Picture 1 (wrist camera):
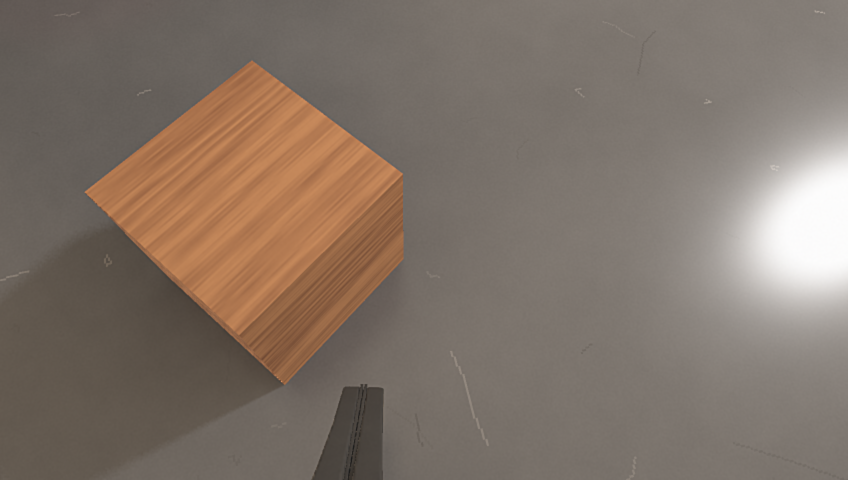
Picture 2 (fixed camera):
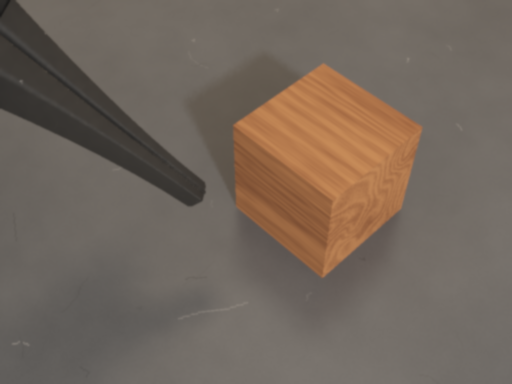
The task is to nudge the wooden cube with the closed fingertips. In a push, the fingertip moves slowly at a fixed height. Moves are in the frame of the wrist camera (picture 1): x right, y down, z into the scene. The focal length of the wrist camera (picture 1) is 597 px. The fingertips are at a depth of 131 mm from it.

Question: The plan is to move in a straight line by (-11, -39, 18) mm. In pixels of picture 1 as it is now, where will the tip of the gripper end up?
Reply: (325, 223)

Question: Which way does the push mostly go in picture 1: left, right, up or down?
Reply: up

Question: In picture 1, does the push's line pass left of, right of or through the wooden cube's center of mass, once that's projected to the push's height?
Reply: Right of it

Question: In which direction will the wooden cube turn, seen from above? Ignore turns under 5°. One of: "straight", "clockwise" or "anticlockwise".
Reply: anticlockwise

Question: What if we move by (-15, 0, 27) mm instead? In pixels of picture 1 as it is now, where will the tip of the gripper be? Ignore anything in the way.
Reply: (318, 371)

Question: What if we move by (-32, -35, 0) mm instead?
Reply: (218, 238)

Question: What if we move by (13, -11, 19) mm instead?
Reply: (422, 333)

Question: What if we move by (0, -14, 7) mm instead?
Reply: (367, 329)

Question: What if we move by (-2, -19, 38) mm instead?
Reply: (371, 297)

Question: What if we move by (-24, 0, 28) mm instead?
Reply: (284, 370)
